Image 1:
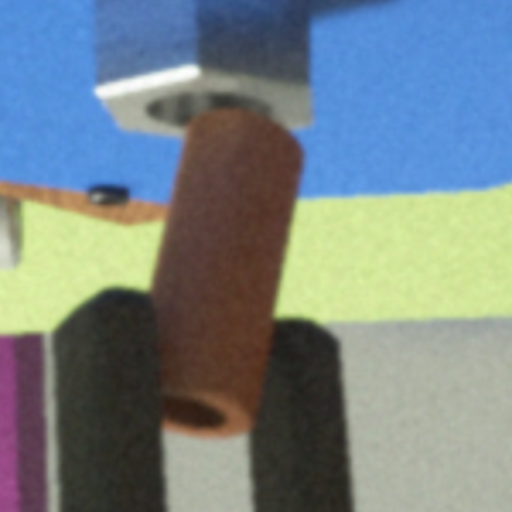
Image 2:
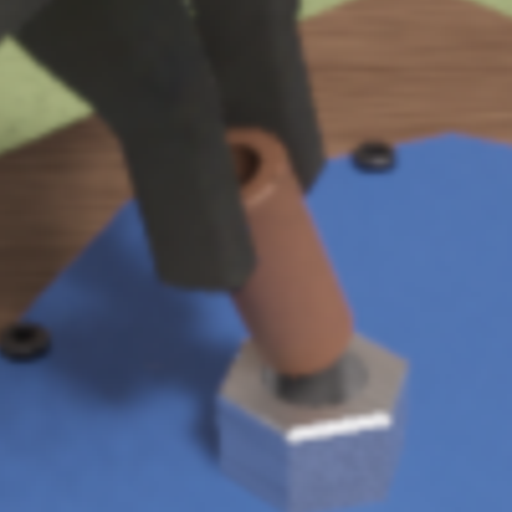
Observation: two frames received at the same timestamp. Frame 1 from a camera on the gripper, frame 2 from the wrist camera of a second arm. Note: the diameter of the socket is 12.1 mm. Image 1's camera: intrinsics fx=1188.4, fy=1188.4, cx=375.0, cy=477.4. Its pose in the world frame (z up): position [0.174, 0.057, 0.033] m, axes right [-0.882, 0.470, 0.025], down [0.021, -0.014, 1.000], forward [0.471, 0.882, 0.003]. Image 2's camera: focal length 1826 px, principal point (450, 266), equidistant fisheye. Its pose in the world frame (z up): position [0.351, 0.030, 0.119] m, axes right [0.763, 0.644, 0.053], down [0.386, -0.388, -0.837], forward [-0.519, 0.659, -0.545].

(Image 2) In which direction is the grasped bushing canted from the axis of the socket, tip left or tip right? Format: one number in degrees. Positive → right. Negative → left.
16
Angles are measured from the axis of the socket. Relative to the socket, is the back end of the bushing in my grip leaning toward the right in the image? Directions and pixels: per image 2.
No
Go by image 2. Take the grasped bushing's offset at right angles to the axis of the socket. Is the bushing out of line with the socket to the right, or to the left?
left
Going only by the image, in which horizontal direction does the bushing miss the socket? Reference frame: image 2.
Leftward
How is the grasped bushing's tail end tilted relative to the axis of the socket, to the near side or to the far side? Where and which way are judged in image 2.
Near side
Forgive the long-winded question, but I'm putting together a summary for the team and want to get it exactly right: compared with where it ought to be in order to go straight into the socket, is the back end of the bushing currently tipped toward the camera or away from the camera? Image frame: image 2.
Toward
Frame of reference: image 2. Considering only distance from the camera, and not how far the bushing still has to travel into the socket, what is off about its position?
It is too far from the camera
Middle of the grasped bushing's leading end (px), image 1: (245, 148)
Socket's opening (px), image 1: (210, 111)
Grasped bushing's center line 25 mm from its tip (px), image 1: (193, 389)
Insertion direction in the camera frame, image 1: [-0.03, -1.00, 0.00]
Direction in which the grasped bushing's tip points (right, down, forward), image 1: [0.14, -0.93, 0.35]
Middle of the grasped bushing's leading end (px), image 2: (304, 333)
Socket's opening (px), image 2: (314, 375)
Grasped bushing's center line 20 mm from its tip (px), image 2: (251, 216)
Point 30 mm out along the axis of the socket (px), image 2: (318, 138)
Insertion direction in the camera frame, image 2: [-0.05, 0.84, 0.54]
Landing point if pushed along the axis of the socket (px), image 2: (304, 359)
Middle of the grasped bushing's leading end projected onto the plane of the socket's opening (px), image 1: (244, 110)
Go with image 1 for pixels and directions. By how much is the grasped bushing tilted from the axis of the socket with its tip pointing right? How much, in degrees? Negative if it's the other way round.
12
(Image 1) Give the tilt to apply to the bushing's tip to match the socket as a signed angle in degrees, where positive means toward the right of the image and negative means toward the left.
-12°
